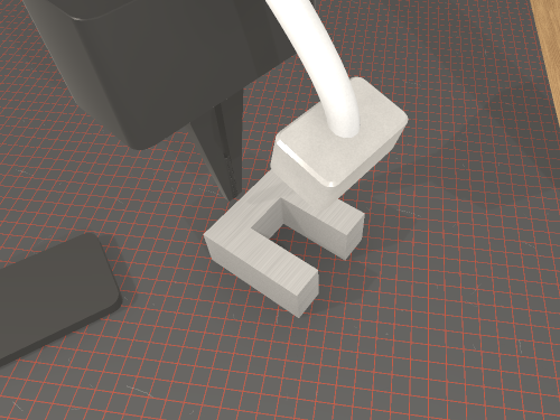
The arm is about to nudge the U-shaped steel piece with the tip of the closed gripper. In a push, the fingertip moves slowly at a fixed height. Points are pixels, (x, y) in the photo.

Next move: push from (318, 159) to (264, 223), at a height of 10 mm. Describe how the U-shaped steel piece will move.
It slides, and turns counterclockwise by about 25° (seen from above).
